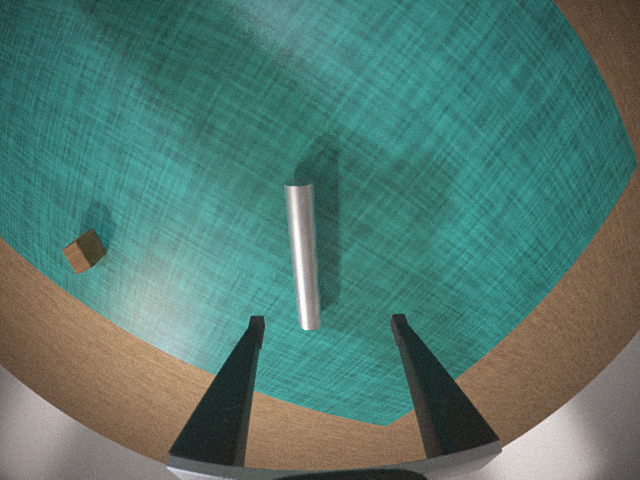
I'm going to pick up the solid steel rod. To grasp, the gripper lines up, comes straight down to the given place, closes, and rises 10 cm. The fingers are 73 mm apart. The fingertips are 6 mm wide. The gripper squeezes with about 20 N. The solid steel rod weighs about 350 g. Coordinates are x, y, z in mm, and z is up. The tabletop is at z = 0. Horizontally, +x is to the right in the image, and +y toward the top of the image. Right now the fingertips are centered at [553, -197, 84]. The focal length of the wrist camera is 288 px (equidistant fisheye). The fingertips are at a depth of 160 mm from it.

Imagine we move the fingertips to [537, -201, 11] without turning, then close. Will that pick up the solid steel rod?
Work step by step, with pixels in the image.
Open fingertips: [257, 260] and [350, 260]
Their height above the table: 11 mm
Way in: clear.
The fingers overlap it by 10 mm from their tips.
Width at the pads: 20 mm
Once gripped, the pads press on it about 5° from head-on.
Weight: about 350 g
Center of mass: [305, 262], 2 mm horizontally from the middle of where it's gripped
The pads can hold that.
Answer: Yes.

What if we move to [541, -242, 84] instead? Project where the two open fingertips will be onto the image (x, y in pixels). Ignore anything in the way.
[255, 368] and [363, 367]

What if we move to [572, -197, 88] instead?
[297, 326] and [422, 321]

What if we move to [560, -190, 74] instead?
[277, 300] and [400, 299]

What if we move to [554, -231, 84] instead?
[273, 358] and [384, 356]
